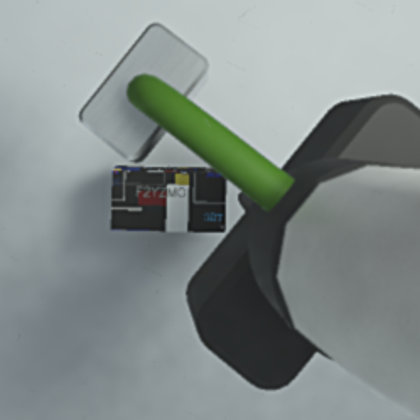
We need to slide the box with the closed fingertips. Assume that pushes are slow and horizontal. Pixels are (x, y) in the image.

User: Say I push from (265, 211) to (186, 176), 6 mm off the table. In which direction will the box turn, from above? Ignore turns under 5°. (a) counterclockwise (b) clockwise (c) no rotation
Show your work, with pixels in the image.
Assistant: In the image, it goes mostly left.
The center of mass is at (165, 196). Projected to the push's height, it's at (163, 192).
The push's line passes above the center of mass.
Pushing left, above the center of mass, turns it counterclockwise.
Answer: a
